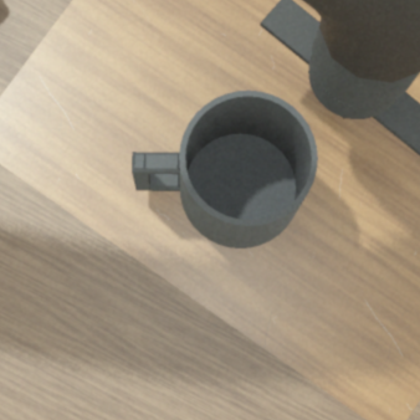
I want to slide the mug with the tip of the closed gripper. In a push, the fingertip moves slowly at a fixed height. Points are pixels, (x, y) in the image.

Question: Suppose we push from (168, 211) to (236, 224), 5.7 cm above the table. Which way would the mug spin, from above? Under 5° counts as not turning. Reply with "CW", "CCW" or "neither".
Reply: CCW
